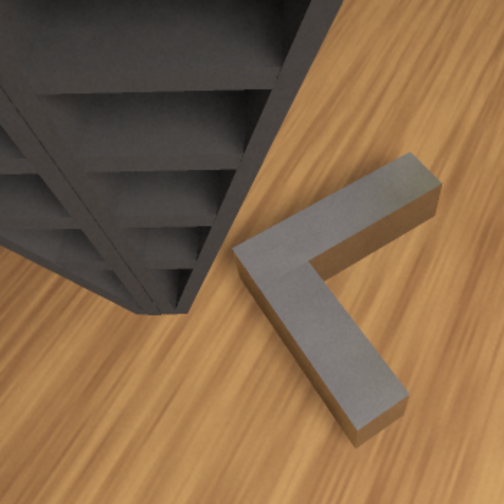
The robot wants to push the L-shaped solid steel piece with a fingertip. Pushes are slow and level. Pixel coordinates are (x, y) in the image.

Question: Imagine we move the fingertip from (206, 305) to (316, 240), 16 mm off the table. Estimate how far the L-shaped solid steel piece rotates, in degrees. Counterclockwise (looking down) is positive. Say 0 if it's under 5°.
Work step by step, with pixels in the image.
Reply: In the image, it goes mostly right.
The center of mass is at (336, 277).
The push's line passes above the center of mass.
Pushing right, above the center of mass, turns it clockwise.
Answer: -33
